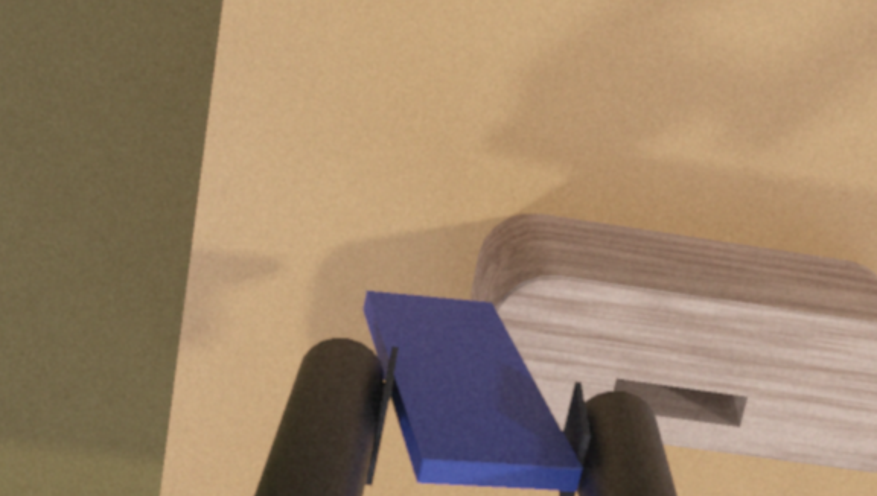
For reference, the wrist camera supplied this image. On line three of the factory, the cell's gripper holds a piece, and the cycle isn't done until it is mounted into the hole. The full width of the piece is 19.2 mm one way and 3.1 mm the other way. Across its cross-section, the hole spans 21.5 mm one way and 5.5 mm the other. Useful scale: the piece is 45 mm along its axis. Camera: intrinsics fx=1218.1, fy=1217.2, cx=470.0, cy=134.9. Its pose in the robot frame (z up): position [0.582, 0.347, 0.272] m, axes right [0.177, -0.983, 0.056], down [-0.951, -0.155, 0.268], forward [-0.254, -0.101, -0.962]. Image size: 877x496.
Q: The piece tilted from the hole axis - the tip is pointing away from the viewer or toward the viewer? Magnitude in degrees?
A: 4.8° toward

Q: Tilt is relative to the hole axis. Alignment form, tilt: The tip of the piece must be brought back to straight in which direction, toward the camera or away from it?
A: The tip must be brought back 4.8° away from the camera.

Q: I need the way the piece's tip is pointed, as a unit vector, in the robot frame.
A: [0.01, 0.17, -0.99]

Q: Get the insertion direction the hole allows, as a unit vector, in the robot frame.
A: [0.00, 0.00, -1.00]

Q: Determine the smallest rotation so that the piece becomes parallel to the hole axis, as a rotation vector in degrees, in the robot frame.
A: [-10, 1, 0]

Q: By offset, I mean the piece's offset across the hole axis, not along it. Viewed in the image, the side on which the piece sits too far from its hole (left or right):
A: Left

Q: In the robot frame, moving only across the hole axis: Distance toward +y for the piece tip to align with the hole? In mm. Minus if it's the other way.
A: -42.4

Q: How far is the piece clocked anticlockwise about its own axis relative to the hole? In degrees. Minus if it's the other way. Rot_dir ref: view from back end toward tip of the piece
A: -1.2

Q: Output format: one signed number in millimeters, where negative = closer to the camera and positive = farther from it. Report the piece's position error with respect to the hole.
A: -29.7

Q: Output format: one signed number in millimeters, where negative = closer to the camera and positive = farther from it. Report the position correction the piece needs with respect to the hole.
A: 29.7

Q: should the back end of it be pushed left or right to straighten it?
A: left

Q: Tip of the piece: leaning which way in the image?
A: Left
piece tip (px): (427, 305)
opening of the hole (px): (678, 403)
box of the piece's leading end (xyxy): [362, 289, 491, 320]
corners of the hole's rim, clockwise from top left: (616, 378), (748, 396), (740, 427), (608, 409)
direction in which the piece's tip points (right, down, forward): [-0.22, -0.30, 0.93]
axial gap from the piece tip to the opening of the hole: 5.1 mm
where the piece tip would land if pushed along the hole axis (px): (427, 292)
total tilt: 9.6°
